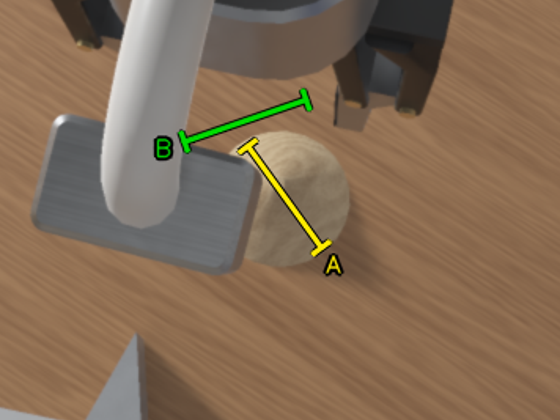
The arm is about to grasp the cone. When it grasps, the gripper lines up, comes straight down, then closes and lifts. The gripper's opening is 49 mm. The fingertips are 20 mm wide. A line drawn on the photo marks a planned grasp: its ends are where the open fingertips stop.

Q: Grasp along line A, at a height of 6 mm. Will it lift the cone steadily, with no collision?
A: No
